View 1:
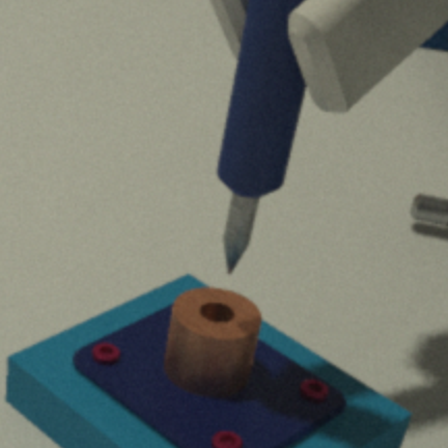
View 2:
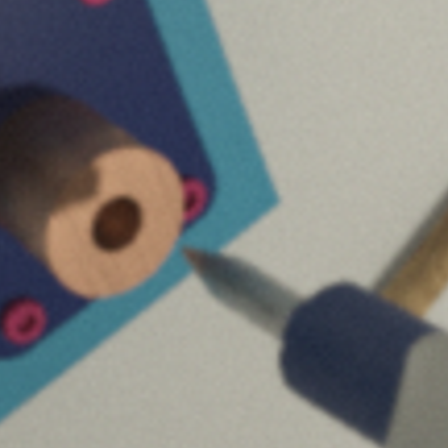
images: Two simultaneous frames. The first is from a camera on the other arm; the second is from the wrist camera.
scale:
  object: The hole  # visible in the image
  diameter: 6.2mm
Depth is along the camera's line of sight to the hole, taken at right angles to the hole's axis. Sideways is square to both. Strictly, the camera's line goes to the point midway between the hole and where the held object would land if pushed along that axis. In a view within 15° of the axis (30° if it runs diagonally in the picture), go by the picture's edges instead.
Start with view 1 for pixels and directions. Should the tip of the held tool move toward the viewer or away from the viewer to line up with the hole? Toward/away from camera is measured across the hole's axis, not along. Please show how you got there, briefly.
View 1: leading end at (229,273), hole at (217,312)
View 2: leading end at (182,248), hole at (117,224)
Let g be the gap along the axis, d the offset away from view 1's camera, and s the offset to the right in view 1
s ≈ 0.8 mm
In view 1 it looks 6.8 mm out along the axis: 0.83 g + 0.56 d = 6.8
In view 2 it looks -1.9 mm across the axis (down is positive): 0.96 d + 0.28 s = -1.9
Solving: g = 9.7 mm, d = -2.2 mm
So: Away
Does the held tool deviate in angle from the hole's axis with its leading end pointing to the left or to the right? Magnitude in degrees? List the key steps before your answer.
Leading end at (229,273)
30 mm back along its center line: (263,112)
If it were straight, that would be at (261,108)
The difference has a component of 3.2 px to the right
At about 6.73 px/mm, that's 3.2 / 6.73 = 0.5 mm
Its back end leans asin(0.5 / 30) = 1° that way, so its leading end points to the left
So: Left, 1°
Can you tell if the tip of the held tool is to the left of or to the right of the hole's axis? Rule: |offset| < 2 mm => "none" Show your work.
Leading end at (229,273), hole at (217,312)
Gap along the axis ≈ 9.8 mm
Pushed straight in, it lands at (220,320)
Its miss has a component of 4.4 px to the right
Scale that way ≈ 5.84 px/mm
Offset = 4.4 / 5.84 = 0.8 mm
So: none
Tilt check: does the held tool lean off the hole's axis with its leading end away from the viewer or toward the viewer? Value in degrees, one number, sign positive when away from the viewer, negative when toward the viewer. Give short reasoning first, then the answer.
If it were straight, the held tool would be seen about 58° from end-on
It's seen about 55° from end-on
Its back end leans 58 - 55 = 3° toward the viewer, so its leading end points away from the viewer
So: 3
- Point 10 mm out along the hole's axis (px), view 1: (226,264)
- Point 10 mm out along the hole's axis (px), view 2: (180,273)
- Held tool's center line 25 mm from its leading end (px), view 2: (383,372)
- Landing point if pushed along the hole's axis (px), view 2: (121,202)
